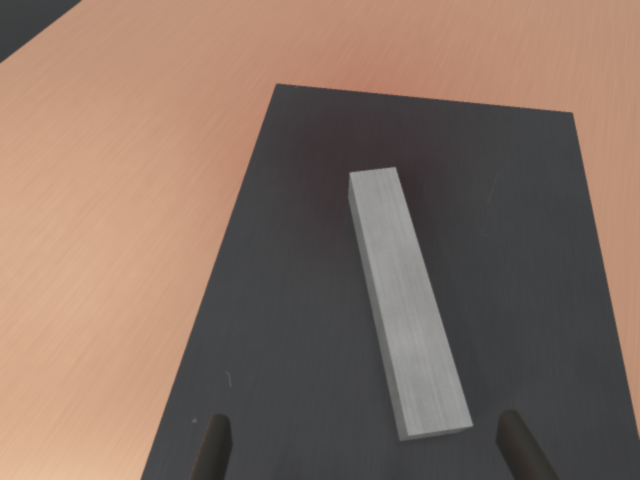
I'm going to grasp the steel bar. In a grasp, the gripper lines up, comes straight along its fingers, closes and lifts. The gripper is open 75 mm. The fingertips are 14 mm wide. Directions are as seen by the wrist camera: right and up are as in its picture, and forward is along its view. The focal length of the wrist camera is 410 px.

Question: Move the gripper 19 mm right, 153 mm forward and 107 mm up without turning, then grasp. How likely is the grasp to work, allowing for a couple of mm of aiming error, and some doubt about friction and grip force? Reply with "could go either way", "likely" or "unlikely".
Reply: unlikely

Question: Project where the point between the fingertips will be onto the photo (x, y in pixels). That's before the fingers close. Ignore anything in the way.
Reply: (368, 159)

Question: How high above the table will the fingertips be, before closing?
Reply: 25 mm

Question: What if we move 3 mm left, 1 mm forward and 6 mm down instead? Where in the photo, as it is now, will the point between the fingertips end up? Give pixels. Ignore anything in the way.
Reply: (354, 449)

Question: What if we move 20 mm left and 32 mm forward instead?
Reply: (298, 389)

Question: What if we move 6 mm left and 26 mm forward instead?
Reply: (339, 395)
